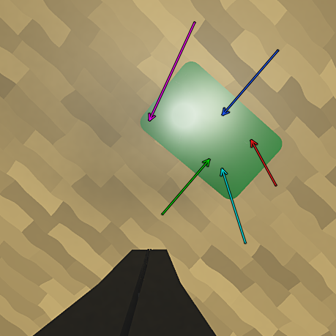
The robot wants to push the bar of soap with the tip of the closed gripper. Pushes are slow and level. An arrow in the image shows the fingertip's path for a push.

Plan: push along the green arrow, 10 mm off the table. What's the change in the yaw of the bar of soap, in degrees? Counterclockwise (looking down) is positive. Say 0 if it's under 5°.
19
